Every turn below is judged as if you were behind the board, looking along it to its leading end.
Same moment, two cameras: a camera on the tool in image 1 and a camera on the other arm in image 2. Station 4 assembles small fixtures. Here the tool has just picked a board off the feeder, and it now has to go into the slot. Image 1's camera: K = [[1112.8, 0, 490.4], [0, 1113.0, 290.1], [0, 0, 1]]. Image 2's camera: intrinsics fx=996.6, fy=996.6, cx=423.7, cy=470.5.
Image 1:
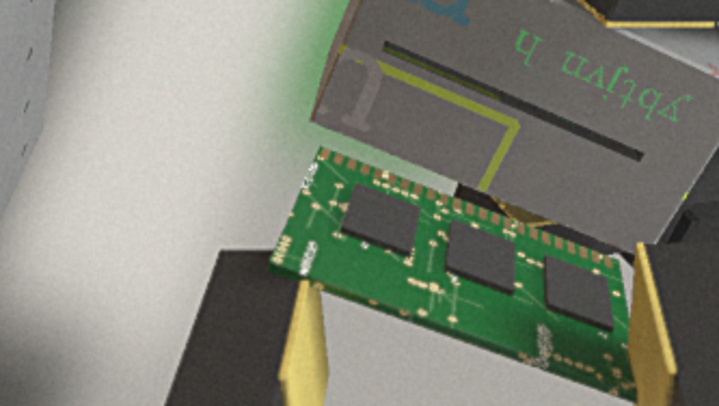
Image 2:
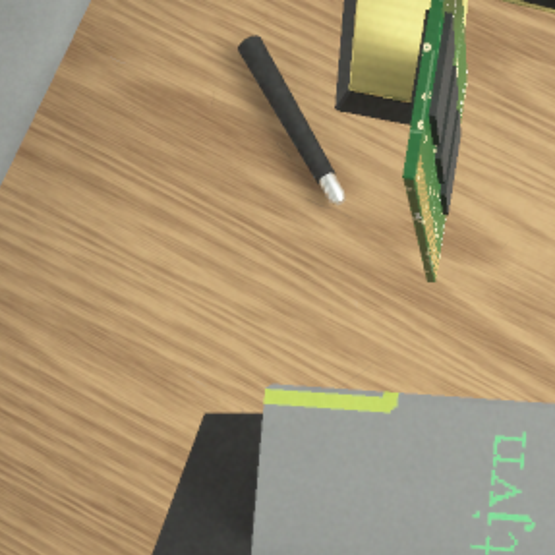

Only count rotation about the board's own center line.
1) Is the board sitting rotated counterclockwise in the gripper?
No

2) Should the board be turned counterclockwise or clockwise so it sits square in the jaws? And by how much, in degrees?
23 deg counterclockwise
